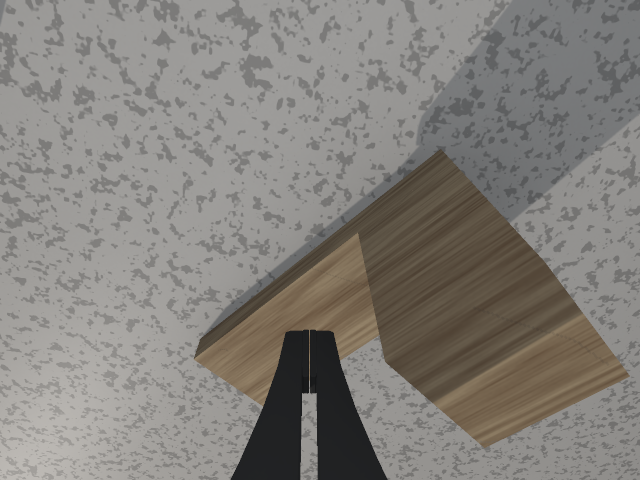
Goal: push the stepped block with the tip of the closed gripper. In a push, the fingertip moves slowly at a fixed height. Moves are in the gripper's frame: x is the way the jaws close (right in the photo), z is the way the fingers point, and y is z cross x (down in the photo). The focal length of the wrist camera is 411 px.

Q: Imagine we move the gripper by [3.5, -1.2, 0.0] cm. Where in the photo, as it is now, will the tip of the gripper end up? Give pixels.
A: [459, 300]

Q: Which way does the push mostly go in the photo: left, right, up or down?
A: right

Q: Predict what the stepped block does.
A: It slides along with almost no turn.

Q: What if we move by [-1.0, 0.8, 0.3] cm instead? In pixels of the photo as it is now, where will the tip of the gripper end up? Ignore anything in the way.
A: [271, 350]
